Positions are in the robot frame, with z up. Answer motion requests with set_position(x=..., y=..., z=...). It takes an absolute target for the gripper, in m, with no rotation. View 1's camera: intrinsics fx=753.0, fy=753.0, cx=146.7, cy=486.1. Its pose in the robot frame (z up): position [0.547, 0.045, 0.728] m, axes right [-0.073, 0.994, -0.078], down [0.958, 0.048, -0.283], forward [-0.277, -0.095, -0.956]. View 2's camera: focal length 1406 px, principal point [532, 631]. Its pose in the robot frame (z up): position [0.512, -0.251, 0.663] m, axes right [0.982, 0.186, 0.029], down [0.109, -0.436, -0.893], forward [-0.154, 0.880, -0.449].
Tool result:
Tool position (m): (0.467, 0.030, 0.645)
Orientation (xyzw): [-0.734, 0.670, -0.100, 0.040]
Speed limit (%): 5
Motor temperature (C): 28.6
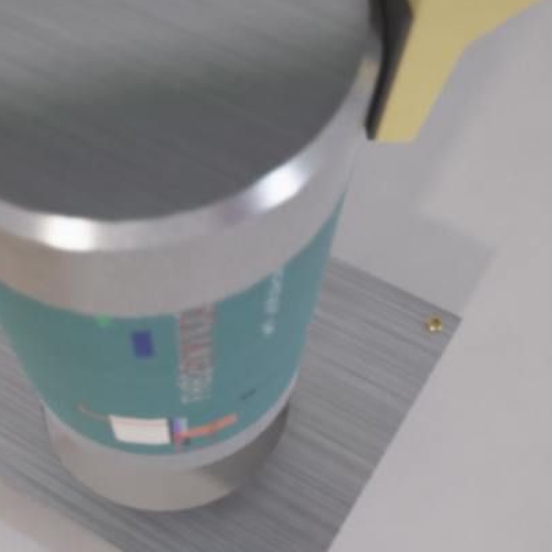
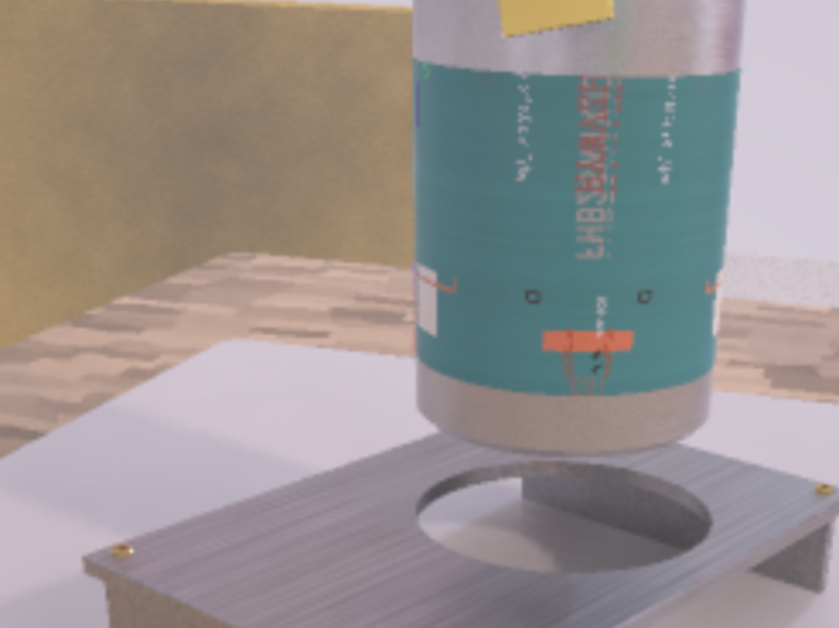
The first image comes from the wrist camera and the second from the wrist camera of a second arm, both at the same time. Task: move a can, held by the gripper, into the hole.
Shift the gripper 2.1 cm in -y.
set_position(x=0.467, y=0.009, z=0.645)
